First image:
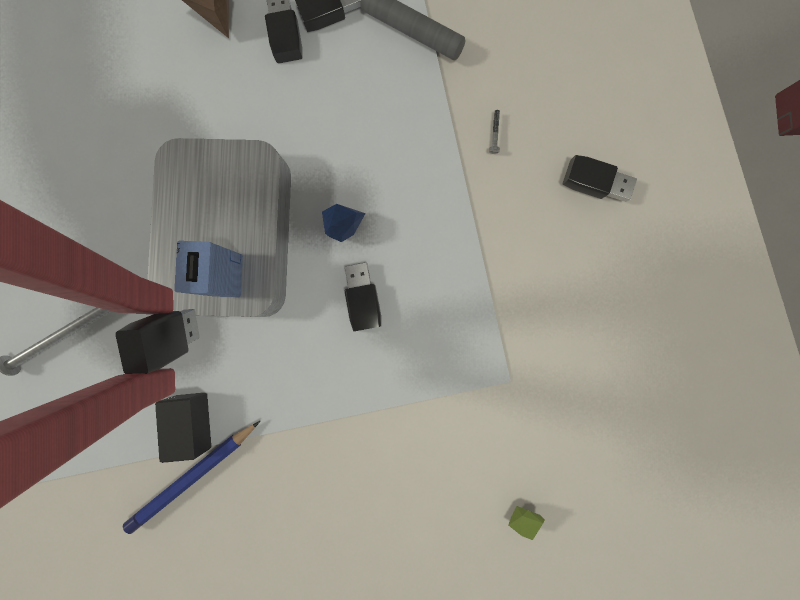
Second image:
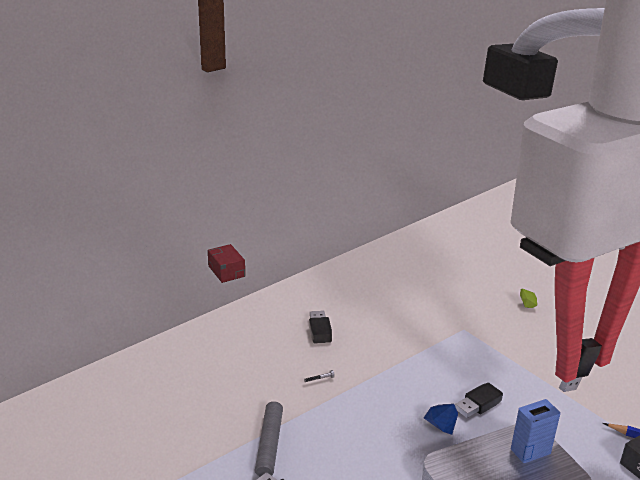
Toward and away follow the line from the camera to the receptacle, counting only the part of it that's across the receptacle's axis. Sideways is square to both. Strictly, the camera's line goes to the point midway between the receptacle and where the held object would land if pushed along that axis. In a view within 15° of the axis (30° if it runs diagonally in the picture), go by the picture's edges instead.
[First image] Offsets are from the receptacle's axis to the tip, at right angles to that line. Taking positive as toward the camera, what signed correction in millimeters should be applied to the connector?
-6.0 mm
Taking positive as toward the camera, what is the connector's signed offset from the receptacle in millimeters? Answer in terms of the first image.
+6.0 mm
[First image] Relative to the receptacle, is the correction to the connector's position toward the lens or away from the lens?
Away from the lens
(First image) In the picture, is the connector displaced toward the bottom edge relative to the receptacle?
Yes
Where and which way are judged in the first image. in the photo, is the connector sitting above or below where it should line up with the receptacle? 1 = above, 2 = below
2
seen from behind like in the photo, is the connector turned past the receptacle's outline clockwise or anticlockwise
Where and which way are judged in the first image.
anticlockwise
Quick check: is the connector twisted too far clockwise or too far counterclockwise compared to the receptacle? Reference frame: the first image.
counterclockwise
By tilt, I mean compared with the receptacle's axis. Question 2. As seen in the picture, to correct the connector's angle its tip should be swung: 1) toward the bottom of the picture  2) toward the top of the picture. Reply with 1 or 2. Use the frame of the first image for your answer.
1
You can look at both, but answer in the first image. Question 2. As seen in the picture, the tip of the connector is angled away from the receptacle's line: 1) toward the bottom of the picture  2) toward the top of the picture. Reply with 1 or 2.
2
